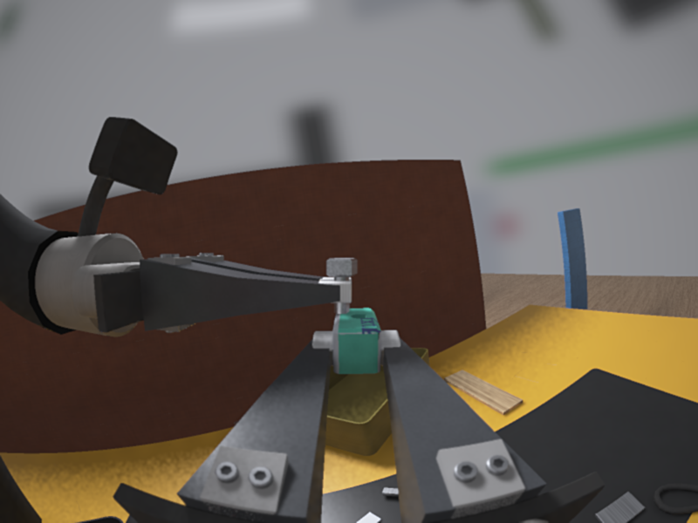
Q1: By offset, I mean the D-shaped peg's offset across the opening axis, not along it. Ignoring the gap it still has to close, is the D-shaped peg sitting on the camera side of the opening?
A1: No

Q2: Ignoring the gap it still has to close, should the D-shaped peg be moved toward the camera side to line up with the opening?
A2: Yes

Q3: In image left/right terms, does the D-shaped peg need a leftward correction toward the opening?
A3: No

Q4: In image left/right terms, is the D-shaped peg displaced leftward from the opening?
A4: Yes
